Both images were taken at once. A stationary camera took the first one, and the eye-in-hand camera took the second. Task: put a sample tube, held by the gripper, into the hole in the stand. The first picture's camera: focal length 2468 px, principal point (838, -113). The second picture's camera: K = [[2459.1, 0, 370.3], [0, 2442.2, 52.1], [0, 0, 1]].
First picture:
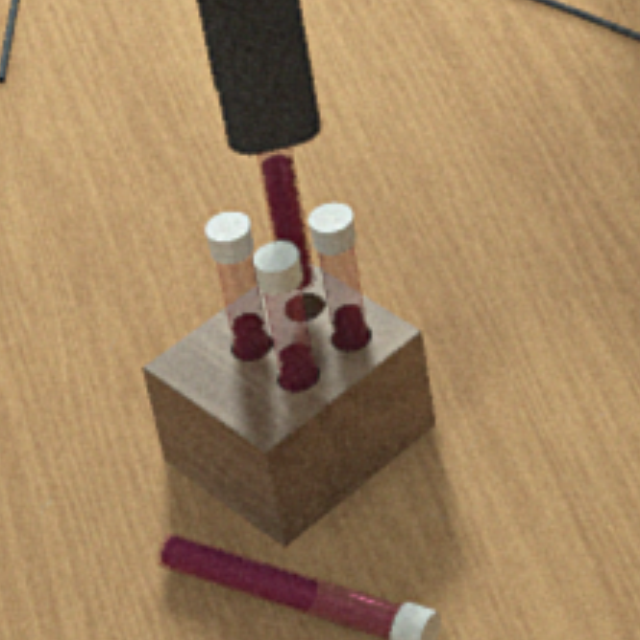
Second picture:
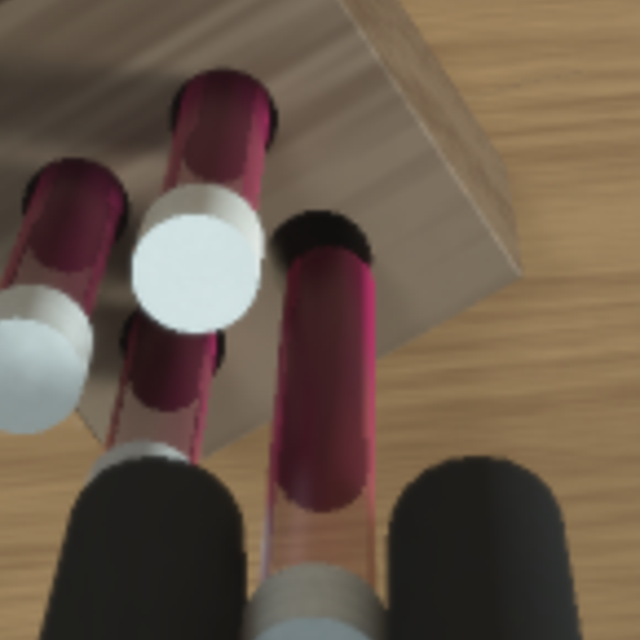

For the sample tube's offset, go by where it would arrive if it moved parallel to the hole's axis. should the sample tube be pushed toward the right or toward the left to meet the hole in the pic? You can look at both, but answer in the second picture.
toward the left
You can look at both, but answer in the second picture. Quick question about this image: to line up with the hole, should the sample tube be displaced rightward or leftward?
It should be displaced leftward.
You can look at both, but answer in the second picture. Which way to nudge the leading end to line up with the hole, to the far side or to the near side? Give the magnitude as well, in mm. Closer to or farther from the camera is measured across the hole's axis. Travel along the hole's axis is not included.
far side, 0.3 mm
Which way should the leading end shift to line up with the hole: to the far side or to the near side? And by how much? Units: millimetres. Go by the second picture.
far side, 0.3 mm
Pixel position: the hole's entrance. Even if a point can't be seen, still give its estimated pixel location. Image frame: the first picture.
(304, 307)
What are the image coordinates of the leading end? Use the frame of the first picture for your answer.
(298, 283)
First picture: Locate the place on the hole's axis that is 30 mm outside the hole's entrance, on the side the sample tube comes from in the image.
(287, 215)
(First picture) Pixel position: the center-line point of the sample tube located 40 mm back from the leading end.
(275, 158)
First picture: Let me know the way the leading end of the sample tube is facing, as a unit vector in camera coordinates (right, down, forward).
[0.01, 0.82, 0.57]
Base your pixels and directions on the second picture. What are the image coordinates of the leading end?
(329, 284)
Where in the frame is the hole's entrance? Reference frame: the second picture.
(318, 259)
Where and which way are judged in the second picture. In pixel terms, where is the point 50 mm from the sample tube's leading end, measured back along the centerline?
(318, 543)
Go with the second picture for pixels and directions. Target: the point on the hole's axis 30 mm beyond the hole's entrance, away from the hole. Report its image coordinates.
(311, 391)
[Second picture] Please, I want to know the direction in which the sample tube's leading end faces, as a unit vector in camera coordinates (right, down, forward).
[0.00, -0.29, 0.96]
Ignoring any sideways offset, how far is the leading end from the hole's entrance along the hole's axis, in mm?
7.0 mm
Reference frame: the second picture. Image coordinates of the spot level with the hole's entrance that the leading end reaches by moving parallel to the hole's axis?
(330, 256)
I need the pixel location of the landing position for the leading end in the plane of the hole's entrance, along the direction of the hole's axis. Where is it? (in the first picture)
(302, 304)
